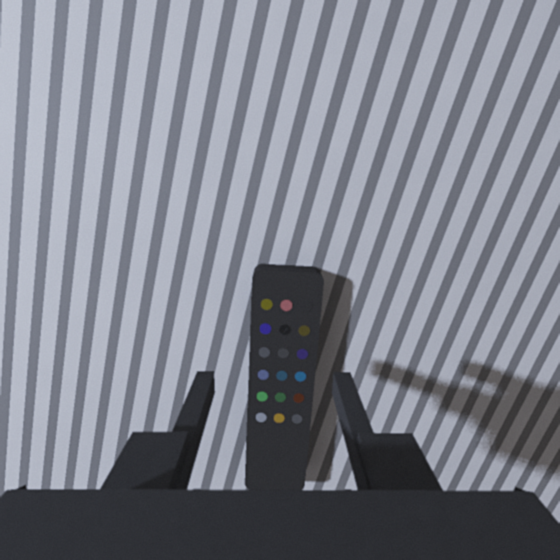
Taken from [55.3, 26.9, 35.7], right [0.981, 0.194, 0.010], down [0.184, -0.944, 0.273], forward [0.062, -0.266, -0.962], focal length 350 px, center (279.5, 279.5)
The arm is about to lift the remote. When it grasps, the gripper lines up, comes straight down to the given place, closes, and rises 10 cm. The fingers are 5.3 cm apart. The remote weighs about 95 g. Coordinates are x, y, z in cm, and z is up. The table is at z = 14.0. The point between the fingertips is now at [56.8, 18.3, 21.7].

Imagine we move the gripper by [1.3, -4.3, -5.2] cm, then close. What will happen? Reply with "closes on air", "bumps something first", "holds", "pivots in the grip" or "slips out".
closes on air
